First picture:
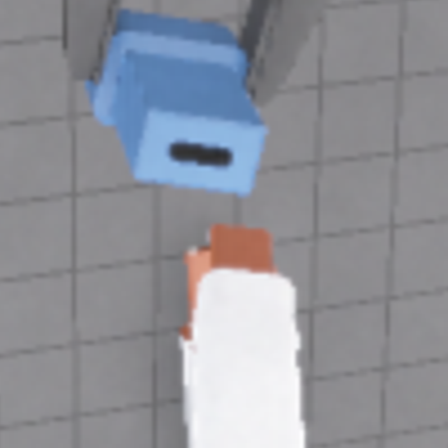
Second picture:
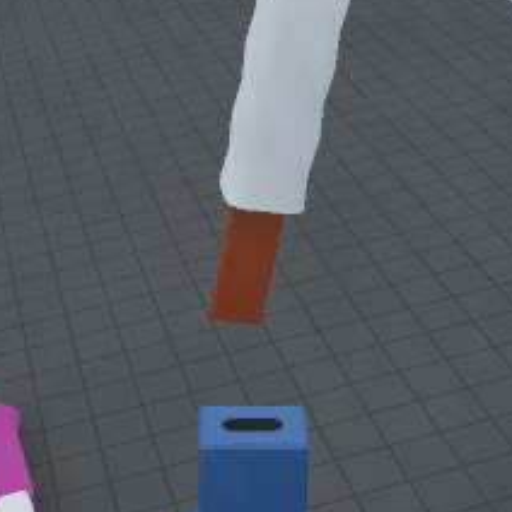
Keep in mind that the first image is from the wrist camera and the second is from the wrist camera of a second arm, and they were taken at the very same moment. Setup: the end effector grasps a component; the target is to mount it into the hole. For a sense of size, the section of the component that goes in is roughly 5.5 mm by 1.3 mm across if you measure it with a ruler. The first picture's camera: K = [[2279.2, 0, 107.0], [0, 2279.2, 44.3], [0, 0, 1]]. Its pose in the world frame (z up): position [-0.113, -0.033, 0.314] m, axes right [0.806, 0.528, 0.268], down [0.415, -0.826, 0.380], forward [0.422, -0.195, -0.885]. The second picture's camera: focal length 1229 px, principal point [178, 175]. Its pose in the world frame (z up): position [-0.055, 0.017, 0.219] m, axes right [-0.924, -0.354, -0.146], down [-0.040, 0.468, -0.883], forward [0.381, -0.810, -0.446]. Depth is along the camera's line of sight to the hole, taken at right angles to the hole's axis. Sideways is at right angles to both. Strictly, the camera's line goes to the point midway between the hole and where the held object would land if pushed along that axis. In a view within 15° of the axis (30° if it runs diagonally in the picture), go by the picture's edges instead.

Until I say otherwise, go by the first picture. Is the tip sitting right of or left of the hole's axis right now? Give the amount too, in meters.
0.0004 m right
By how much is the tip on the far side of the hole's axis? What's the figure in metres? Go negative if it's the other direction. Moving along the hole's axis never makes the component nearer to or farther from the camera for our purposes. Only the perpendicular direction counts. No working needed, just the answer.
+0.0026
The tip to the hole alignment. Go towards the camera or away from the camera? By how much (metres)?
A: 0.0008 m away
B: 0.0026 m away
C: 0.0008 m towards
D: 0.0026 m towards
D
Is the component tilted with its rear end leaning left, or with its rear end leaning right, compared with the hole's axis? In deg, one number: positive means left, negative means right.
+10.1
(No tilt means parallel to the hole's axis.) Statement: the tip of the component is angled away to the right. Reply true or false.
true
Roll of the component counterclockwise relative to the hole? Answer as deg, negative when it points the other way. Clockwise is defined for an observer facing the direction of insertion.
+6.0
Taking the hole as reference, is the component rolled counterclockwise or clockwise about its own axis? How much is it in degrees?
6.0° counterclockwise
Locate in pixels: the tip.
[240, 233]
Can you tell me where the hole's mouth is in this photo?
[200, 154]
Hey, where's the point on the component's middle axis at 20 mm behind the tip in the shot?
[244, 351]
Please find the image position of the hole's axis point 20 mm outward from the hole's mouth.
[244, 253]
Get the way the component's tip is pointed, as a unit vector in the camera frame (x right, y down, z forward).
[0.04, -0.38, 0.92]
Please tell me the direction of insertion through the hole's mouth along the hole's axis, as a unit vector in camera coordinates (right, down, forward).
[-0.14, -0.36, 0.92]
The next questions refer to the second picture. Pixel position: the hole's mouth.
[252, 424]
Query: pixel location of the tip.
[235, 319]
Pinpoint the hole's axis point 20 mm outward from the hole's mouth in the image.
[255, 259]
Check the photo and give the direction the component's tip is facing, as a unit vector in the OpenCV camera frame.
[-0.16, 0.90, 0.40]
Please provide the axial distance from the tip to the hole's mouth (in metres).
0.0118
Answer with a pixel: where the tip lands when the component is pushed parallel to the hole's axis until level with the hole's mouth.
[234, 413]
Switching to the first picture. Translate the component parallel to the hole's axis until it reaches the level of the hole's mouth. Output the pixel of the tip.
[215, 176]
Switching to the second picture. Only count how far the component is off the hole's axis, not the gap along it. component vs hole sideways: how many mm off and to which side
1.9 mm, left
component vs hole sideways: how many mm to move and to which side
1.9 mm, right
